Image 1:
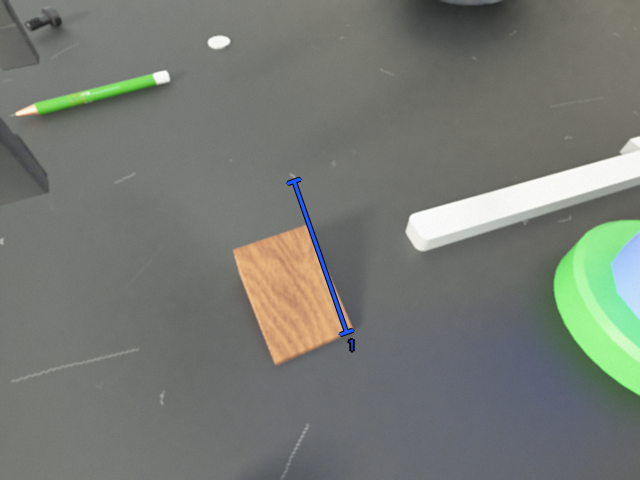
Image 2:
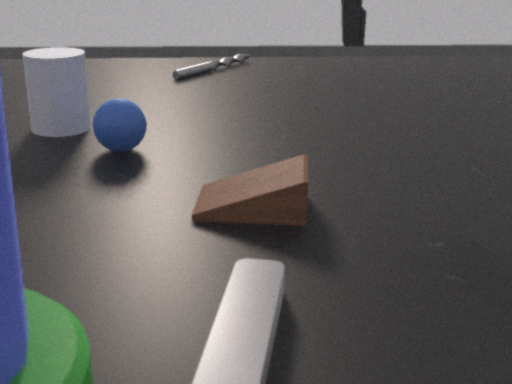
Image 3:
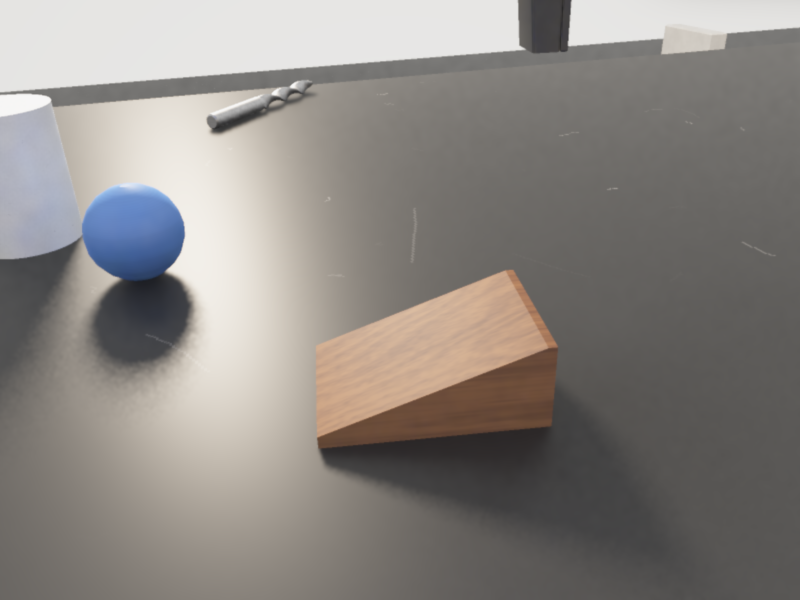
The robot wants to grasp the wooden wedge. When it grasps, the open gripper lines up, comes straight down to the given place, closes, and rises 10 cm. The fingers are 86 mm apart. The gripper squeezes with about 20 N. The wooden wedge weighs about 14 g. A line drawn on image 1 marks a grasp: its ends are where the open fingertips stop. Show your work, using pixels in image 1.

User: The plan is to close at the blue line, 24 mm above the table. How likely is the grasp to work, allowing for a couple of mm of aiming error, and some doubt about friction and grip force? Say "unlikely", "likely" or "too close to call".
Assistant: Open fingertips: (294, 181) and (346, 332)
Way in: clear.
Between the pads: nothing. They close 4 mm short of it.
Answer: unlikely
